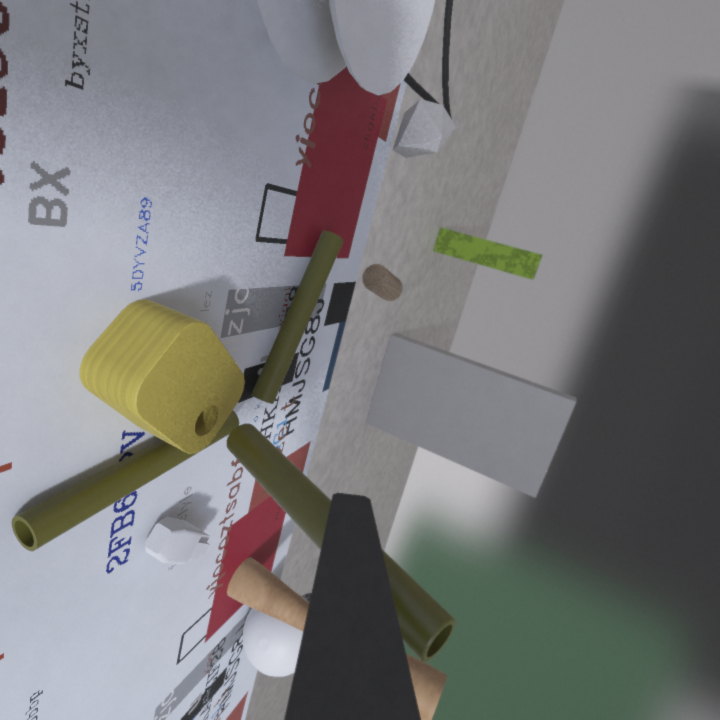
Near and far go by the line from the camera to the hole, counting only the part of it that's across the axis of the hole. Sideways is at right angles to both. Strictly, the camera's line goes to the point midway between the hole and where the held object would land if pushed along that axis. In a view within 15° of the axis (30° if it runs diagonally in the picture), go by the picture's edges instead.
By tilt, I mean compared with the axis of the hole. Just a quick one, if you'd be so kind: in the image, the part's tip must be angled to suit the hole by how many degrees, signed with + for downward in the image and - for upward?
+13°
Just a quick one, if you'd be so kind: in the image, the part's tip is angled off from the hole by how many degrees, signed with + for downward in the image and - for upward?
-13°
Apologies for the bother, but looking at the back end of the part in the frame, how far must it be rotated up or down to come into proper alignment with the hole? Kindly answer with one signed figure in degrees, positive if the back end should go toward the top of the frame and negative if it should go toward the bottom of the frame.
+13°
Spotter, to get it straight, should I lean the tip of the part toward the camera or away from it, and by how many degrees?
Toward the camera, 17°
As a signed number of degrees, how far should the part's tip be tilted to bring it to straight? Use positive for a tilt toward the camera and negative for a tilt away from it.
+17°
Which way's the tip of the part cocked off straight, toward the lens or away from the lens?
Away
